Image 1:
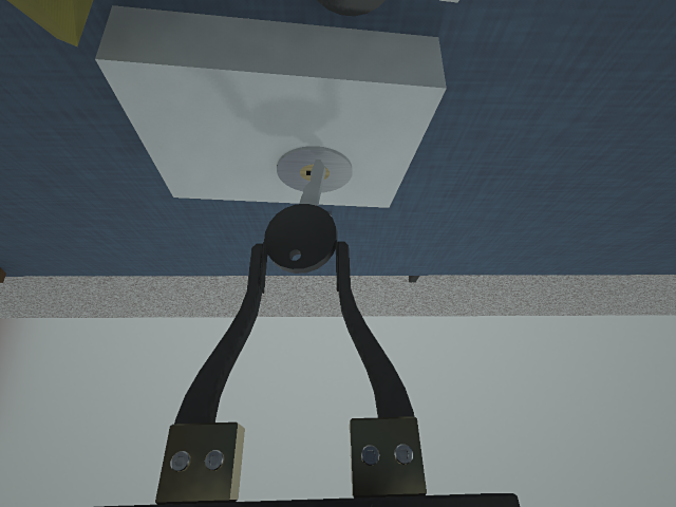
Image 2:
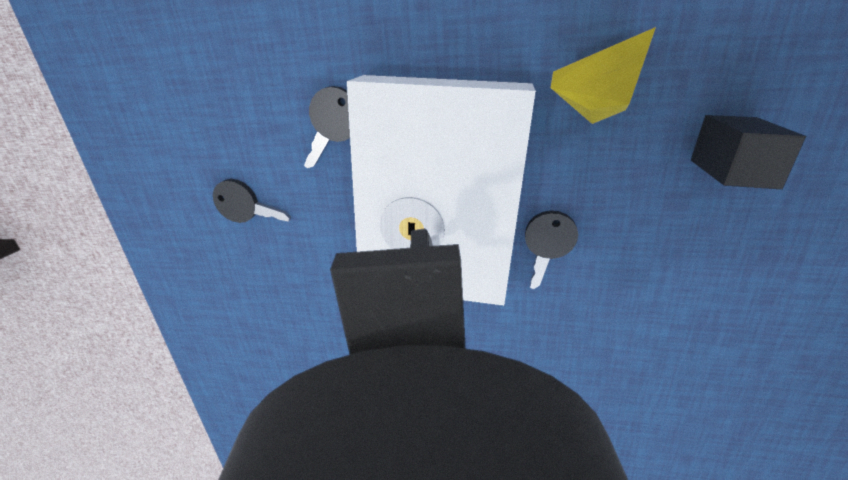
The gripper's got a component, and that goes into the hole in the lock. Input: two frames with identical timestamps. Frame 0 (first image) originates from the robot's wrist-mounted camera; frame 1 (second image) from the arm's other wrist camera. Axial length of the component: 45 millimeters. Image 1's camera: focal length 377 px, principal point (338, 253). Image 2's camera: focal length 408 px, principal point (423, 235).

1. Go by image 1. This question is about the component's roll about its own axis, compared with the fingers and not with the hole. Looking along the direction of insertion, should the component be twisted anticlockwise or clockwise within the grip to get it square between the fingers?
clockwise
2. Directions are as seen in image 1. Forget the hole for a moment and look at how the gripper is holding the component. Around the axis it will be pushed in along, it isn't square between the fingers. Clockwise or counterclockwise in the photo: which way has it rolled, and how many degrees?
counterclockwise, 9 degrees
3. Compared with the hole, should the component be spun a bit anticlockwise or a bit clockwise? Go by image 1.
clockwise
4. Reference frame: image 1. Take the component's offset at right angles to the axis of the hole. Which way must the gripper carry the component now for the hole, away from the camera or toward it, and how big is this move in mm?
Away from the camera, 12.2 mm.
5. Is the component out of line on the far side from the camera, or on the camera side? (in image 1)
On the camera side, 12.2 mm.
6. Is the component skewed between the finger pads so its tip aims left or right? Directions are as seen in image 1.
Right
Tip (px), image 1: (318, 161)
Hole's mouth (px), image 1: (314, 173)
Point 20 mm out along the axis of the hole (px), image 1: (314, 216)
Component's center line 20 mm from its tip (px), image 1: (308, 206)
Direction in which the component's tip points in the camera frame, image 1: [0.17, -0.90, 0.40]
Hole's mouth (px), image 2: (411, 229)
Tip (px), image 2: (436, 236)
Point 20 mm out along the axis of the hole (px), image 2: (401, 249)
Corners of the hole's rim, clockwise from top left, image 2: (408, 222), (415, 222), (415, 235), (407, 235)
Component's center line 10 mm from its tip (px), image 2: (433, 243)
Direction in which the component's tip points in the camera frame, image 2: [0.17, -0.29, 0.94]
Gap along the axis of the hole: 3.1 mm
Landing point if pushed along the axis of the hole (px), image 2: (437, 233)
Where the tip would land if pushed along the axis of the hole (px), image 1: (318, 155)
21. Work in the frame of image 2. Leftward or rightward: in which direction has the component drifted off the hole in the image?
Rightward
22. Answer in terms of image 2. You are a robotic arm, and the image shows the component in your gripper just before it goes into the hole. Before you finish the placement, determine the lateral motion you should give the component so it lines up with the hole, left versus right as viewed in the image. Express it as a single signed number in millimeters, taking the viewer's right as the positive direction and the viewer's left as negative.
-11.9 mm
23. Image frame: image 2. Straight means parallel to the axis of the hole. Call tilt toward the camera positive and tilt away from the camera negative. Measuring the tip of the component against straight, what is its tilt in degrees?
-10°
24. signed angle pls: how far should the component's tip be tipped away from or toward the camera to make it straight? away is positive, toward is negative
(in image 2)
-10°
